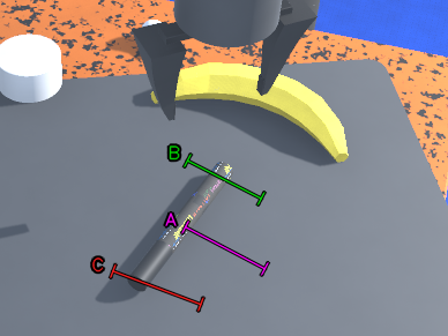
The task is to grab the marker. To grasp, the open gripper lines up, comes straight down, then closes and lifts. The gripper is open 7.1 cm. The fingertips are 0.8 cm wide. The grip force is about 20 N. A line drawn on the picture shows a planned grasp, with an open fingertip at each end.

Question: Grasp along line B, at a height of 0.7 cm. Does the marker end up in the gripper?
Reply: Yes.
